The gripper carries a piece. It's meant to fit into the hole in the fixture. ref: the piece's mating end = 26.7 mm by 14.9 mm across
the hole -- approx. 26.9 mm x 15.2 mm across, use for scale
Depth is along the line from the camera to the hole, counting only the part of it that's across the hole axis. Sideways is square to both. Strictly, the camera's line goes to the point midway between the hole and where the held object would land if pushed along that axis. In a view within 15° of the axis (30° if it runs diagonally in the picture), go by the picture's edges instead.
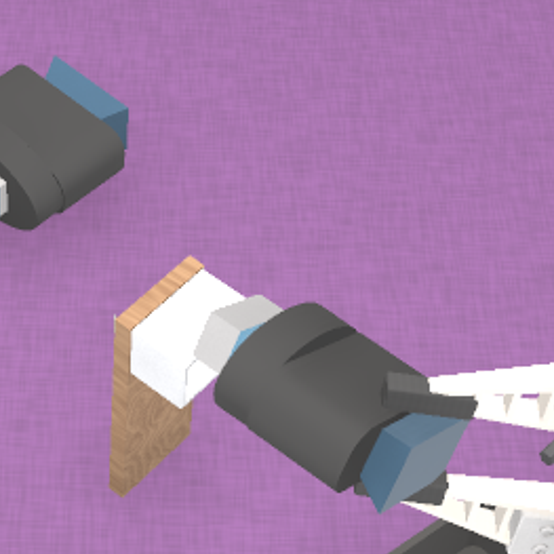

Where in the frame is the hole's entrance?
[218, 356]

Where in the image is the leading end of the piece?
[225, 323]

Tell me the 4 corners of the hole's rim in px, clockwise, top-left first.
[189, 368], [249, 314], [245, 346], [187, 400]

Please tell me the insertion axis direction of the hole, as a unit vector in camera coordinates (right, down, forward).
[-0.77, -0.49, 0.41]

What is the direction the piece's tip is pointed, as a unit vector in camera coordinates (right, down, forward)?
[-0.77, -0.49, 0.41]

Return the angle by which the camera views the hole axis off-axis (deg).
69°

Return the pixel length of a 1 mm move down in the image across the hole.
3.4

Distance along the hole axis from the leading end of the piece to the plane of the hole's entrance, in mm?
0.7 mm

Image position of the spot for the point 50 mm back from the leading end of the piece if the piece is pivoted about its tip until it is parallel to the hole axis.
[364, 419]

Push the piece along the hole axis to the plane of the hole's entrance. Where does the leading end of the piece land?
[223, 321]

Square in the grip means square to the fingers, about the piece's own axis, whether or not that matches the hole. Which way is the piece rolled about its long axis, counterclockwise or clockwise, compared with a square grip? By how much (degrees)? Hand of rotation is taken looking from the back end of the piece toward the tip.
clockwise, 20°

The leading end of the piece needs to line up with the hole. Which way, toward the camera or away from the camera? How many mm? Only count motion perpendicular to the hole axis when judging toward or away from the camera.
away, 12.8 mm

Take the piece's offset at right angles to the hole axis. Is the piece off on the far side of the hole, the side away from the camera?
No

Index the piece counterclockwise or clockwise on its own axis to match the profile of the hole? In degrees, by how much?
counterclockwise, 29°

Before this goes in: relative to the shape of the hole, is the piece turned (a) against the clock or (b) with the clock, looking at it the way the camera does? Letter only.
b

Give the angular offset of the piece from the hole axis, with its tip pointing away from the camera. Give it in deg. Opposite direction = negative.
0

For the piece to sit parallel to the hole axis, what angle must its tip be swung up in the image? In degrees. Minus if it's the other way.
0
